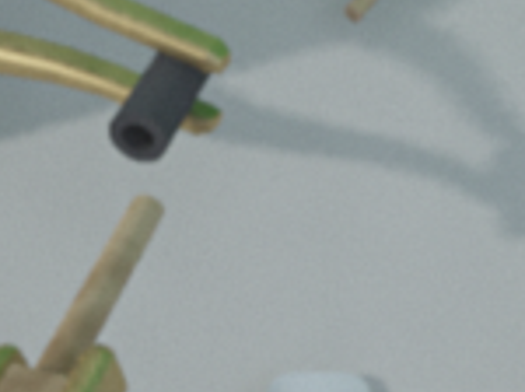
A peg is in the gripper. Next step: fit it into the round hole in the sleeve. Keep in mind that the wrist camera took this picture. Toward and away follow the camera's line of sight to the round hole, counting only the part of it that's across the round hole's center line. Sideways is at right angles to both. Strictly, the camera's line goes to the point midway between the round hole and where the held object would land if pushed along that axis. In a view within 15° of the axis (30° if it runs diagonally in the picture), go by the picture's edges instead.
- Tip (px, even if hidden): (149,205)
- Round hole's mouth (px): (137,138)
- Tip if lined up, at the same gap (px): (102,195)
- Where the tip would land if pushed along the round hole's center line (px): (181,148)
